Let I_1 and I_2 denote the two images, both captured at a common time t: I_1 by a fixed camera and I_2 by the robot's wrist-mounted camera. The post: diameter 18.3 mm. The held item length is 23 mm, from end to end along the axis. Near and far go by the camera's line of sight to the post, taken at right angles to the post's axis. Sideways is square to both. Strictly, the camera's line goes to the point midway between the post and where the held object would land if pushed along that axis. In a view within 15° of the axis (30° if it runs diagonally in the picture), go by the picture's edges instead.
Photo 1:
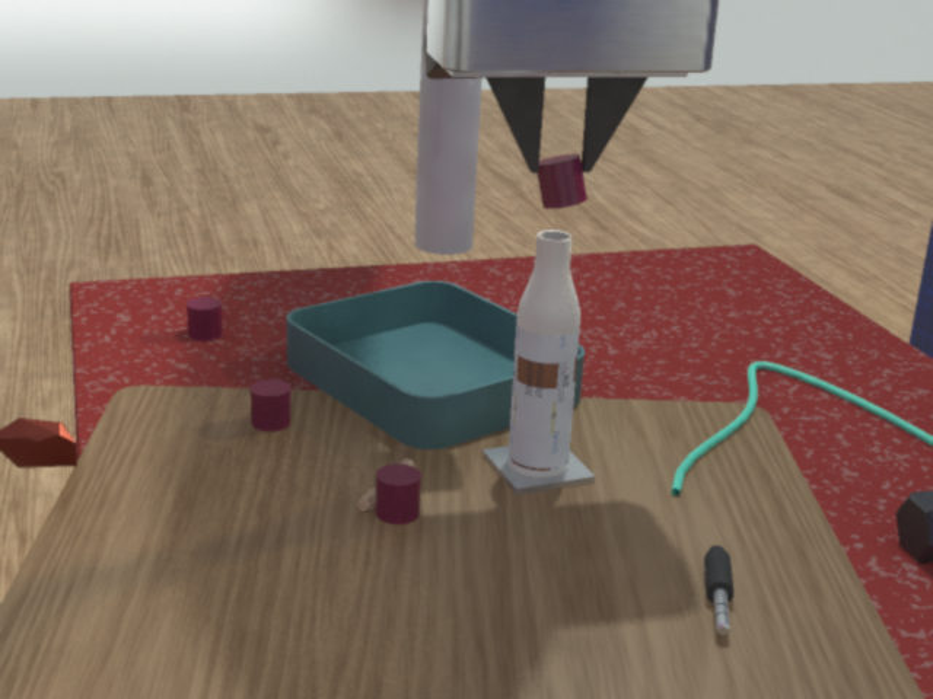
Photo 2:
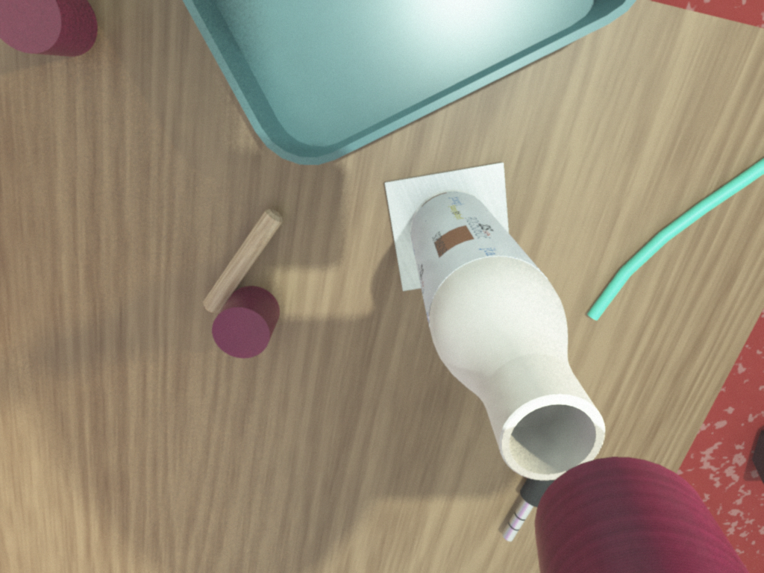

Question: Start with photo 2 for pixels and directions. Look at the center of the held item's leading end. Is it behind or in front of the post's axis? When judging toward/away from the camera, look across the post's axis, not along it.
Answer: behind

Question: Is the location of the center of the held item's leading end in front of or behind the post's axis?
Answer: behind

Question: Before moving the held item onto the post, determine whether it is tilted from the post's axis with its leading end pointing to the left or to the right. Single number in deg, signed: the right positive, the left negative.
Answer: 6

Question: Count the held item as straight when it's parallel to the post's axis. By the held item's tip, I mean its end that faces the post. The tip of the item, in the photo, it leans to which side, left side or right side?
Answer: right

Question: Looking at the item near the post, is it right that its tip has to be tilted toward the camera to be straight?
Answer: Yes

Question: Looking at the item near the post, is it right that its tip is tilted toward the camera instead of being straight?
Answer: No

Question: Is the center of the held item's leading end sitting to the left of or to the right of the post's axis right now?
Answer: right
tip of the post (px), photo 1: (554, 235)
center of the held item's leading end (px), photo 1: (565, 203)
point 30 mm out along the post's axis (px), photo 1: (558, 179)
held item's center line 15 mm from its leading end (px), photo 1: (560, 174)
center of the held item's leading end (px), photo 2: (619, 529)
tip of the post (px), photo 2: (552, 440)
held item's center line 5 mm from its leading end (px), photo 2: (628, 555)
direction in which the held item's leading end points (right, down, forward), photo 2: [0.19, -0.22, 0.96]
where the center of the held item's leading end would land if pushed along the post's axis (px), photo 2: (574, 446)
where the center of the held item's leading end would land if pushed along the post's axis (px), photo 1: (562, 236)

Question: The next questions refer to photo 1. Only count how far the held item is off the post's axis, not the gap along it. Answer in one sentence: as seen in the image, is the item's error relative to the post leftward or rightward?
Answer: Its error is rightward.
